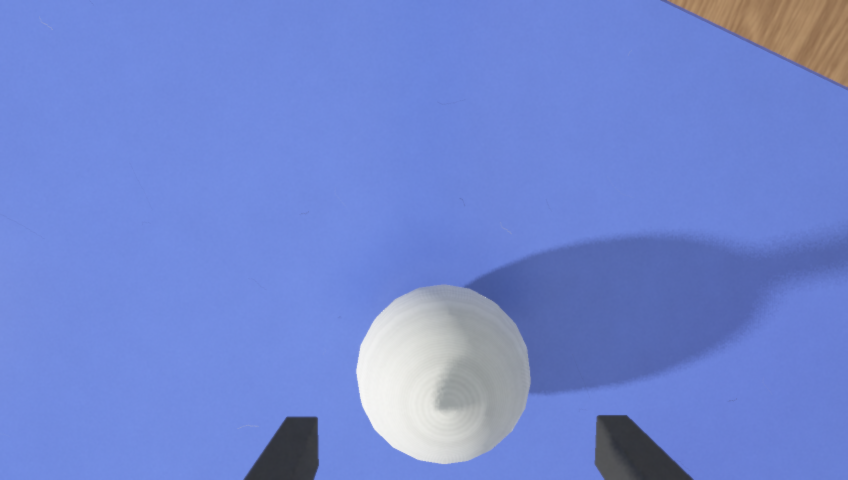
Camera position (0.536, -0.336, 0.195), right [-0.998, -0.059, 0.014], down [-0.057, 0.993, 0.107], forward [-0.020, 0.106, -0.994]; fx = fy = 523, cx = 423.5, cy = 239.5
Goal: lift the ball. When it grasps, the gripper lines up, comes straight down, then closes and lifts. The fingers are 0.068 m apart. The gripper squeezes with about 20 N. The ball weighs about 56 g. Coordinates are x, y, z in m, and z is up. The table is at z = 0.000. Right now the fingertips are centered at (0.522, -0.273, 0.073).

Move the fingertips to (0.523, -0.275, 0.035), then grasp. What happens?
It's held firmly, and lifts cleanly.

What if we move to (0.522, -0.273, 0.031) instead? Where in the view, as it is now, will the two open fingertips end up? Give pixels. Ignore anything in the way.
(342, 380) and (551, 379)

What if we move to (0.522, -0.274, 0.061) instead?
(326, 417) and (580, 416)

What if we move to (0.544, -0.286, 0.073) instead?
(229, 389) and (511, 388)

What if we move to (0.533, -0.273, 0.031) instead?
(310, 377) and (520, 376)
